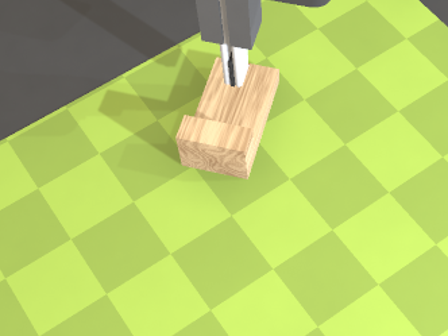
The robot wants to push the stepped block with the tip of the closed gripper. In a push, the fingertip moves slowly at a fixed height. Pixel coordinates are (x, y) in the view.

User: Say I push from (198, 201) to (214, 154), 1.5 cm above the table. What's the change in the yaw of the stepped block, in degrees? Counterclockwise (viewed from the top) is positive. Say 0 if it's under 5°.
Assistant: 0
